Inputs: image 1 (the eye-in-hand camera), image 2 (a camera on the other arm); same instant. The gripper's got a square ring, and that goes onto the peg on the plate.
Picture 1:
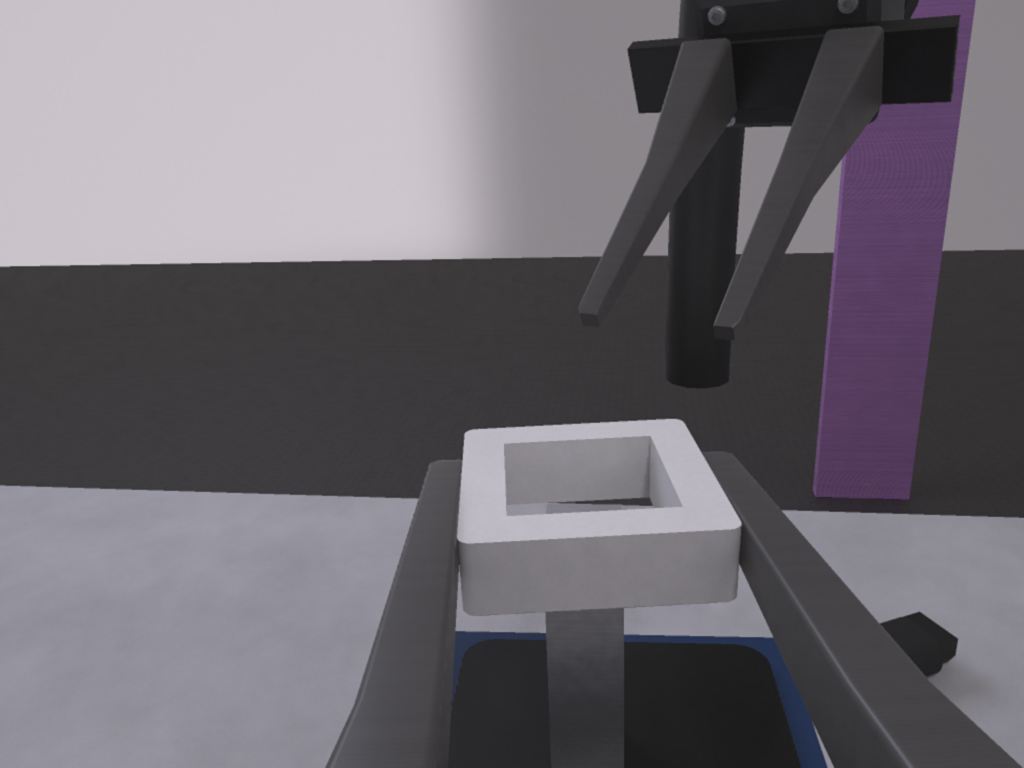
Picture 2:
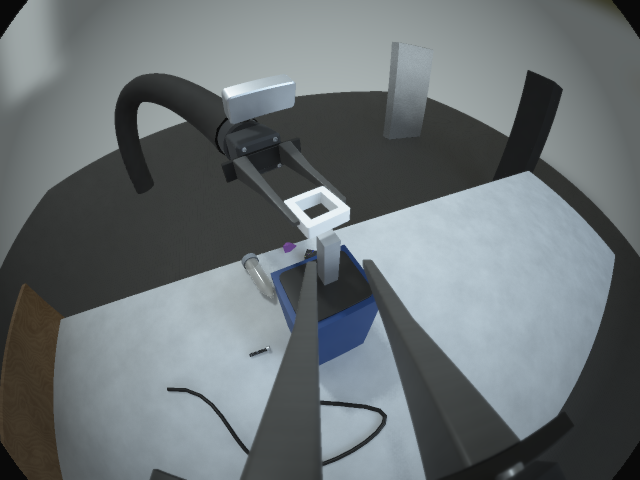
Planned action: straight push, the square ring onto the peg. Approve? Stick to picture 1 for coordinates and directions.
No. Turn the square ring 7° clockwise, as seen from its tail end. Shift the square ring 17.2 mm to the far side. Then push it straight on.
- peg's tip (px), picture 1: (583, 523)
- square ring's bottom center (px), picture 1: (586, 538)
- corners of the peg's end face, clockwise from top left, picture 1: (546, 504), (621, 504), (624, 543), (542, 543)
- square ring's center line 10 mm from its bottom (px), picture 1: (585, 476)
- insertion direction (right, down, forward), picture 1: [0.05, 0.94, 0.34]
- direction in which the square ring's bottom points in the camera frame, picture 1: [0.05, 0.94, 0.34]
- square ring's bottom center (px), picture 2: (316, 216)
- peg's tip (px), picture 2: (328, 237)
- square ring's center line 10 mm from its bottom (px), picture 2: (316, 205)
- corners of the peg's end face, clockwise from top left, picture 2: (316, 234), (332, 229), (341, 240), (324, 246)
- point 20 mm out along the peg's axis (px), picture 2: (328, 216)
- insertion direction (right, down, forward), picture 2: [0.02, 0.68, 0.73]
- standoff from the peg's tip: 7.4 mm
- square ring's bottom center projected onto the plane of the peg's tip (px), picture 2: (316, 223)
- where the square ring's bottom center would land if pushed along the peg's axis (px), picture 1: (587, 581)

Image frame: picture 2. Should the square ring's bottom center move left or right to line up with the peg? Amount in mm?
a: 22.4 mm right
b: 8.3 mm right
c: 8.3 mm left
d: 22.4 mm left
b

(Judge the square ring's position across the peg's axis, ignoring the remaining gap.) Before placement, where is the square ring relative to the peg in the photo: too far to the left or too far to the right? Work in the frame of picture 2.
It's too far to the left.
